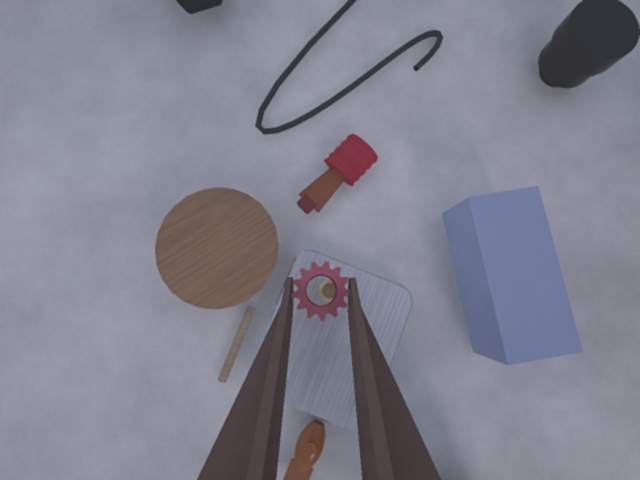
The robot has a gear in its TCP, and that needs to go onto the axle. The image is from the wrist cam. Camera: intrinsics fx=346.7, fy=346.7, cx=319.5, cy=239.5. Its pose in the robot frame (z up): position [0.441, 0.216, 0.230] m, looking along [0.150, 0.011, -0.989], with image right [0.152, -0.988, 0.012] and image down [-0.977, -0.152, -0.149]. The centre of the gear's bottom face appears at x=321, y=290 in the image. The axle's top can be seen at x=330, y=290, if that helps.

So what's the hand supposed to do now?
Shift the gear 5 mm right. Then push it straight on.

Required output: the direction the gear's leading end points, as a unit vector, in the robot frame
[0.01, -0.01, -1.00]

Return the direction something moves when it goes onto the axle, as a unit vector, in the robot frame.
[0.00, 0.00, -1.00]

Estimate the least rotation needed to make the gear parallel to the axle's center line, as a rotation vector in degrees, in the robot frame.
[0, 1, 0]

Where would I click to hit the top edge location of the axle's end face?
x=330, y=282

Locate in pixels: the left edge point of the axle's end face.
x=322, y=290

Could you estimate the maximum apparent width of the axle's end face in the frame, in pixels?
16

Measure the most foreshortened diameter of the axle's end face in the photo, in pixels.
16

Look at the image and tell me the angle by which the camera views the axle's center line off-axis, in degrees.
2

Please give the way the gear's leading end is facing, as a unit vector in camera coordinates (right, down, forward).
[0.00, 0.14, 0.99]

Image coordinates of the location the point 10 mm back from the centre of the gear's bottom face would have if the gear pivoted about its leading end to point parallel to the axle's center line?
x=321, y=290

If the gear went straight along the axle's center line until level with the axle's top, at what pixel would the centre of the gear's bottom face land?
x=320, y=290

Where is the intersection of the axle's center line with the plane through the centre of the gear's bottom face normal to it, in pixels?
x=330, y=290
